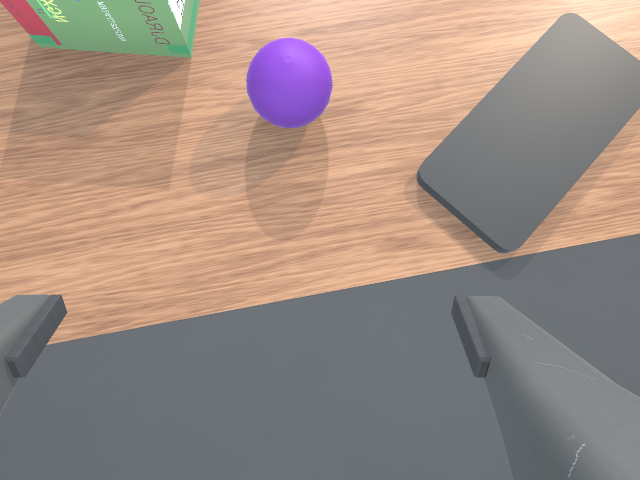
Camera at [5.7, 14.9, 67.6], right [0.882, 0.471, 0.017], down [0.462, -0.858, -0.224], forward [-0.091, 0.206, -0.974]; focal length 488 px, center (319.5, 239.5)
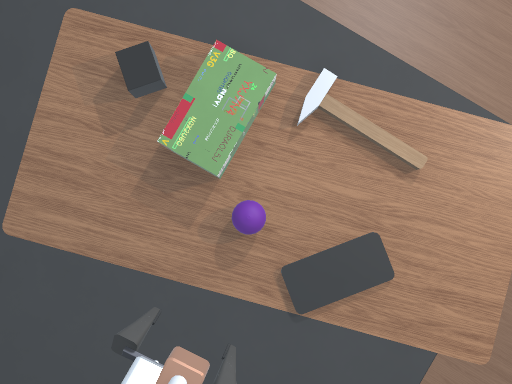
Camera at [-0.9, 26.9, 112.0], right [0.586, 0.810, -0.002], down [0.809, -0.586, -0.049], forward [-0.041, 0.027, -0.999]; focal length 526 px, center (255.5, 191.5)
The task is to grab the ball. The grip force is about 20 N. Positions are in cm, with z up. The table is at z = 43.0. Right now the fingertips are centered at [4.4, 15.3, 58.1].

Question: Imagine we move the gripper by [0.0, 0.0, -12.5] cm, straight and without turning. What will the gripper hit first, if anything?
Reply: Nothing
